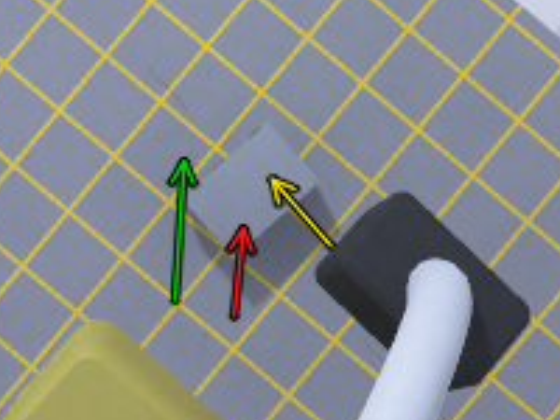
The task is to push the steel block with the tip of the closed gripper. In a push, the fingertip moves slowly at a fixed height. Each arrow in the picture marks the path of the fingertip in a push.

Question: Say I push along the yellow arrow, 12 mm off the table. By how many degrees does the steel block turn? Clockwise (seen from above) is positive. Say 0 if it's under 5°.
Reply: -25
